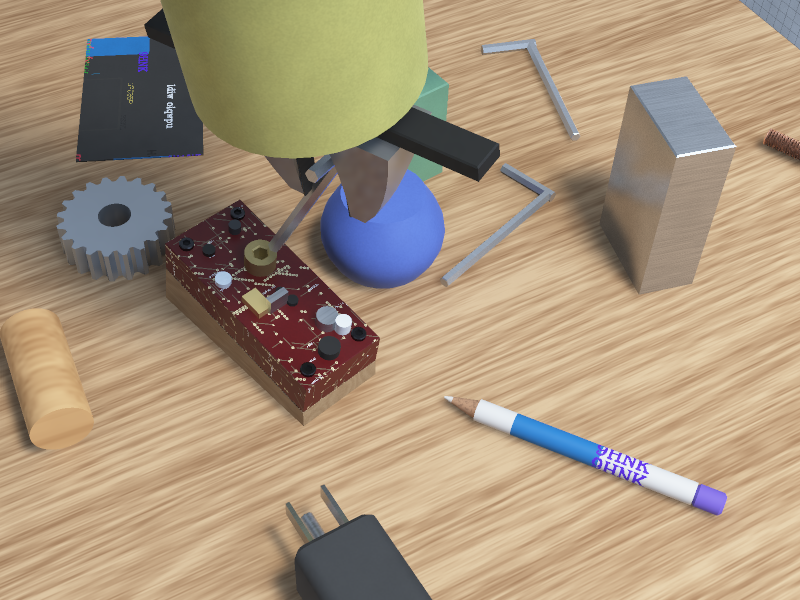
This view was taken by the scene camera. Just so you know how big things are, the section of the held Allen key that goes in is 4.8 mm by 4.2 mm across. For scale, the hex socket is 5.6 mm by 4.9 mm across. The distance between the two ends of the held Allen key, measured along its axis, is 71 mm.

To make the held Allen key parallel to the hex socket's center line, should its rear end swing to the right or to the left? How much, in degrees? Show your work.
Tip at [273, 247]
50 mm back along its center line: [330, 170]
If it were straight, that would be at [280, 154]
The difference has a component of 51.3 px to the right
At about 3.1 px/mm, that's 51.3 / 3.1 = 16.5 mm
Its rear end leans asin(16.5 / 50) = 19° that way, so its tip points to the left
So: 19° left
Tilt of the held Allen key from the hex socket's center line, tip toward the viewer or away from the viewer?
away
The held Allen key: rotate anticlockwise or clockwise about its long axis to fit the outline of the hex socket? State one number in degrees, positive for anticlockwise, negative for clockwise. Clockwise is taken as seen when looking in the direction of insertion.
-12
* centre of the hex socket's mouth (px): [260, 252]
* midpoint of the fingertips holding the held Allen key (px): [333, 199]
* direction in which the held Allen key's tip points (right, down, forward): [-0.45, 0.46, 0.76]
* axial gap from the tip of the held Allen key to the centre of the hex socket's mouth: 2.7 mm
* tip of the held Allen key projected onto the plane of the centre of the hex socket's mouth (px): [273, 251]
